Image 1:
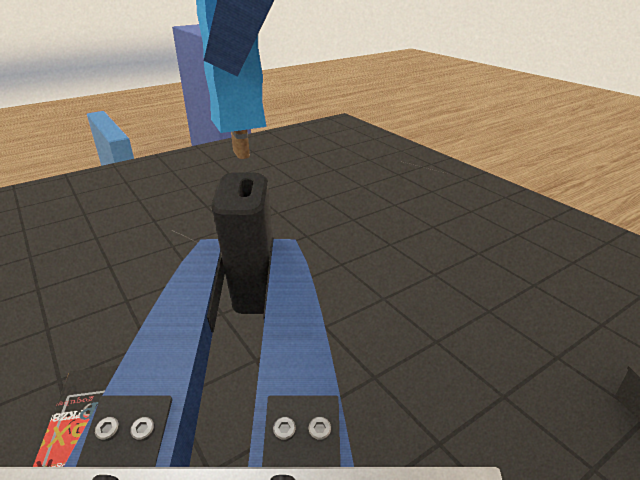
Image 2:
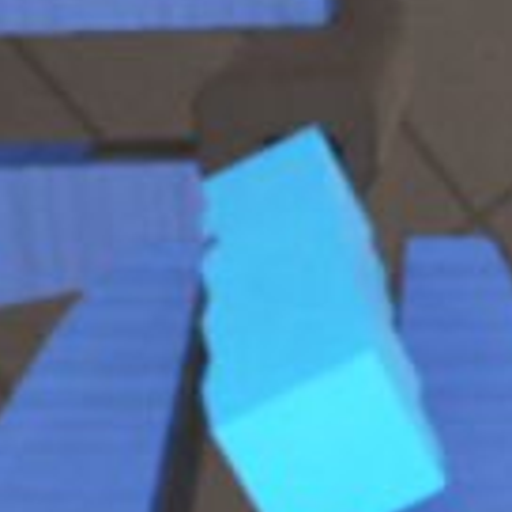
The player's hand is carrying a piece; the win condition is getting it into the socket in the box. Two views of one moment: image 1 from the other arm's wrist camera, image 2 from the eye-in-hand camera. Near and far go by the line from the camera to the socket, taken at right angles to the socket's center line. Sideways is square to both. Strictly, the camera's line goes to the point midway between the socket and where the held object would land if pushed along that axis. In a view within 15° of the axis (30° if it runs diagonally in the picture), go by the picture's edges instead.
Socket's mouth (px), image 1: (246, 187)
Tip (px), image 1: (241, 153)
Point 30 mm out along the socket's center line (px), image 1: (233, 93)
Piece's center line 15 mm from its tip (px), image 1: (235, 100)
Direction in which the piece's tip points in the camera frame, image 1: [0.01, 0.85, 0.52]
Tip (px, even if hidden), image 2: (283, 183)
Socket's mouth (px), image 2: (299, 152)
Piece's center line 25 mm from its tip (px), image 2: (295, 256)
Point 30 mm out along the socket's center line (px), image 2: (253, 238)
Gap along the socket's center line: 11.9 mm
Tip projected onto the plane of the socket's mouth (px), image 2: (299, 152)
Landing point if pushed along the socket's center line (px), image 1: (246, 187)
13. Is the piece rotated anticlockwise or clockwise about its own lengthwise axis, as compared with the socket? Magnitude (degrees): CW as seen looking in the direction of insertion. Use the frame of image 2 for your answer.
Anticlockwise, 23°
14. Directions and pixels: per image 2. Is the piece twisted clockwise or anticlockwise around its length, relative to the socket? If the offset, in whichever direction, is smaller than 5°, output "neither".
Anticlockwise
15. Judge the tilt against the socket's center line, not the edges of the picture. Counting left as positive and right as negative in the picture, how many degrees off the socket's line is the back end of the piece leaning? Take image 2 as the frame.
-10°
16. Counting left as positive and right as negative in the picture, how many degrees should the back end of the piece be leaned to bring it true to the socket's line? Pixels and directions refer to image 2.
10°
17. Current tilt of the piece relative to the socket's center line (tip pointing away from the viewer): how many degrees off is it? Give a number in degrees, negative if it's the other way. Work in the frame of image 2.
7
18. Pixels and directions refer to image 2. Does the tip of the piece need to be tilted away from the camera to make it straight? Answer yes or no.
no
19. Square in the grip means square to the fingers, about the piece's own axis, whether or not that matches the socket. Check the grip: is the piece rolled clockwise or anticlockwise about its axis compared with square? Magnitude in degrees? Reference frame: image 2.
Anticlockwise, 23°
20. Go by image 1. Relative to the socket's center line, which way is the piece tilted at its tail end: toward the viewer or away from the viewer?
Away
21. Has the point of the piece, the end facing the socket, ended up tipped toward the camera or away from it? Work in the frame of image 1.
Toward the camera
